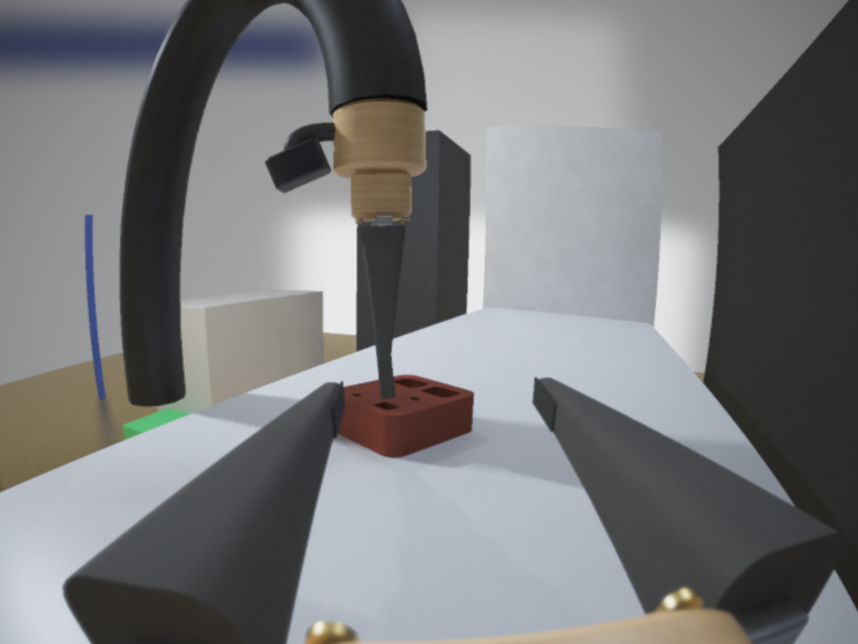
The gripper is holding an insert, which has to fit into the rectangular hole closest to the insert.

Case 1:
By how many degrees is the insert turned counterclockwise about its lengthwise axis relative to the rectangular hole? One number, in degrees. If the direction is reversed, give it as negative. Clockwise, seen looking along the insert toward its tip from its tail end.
-36

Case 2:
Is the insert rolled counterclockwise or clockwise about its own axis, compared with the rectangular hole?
clockwise
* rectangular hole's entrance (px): (386, 406)

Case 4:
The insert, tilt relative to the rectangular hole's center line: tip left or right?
right

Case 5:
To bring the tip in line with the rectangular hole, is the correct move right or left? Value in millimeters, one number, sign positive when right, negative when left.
-1.1
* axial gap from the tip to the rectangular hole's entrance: 7.3 mm
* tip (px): (387, 396)
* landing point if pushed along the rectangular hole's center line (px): (387, 405)

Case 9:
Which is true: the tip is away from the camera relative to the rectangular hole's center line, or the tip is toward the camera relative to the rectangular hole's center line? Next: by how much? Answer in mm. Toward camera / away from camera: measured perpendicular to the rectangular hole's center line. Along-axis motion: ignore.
Hard to tell from this view: somewhere between 9.0 mm toward and 4.0 mm away. A closer look or another angle would help.

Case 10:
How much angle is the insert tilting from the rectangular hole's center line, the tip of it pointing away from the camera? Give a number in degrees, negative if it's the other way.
-1
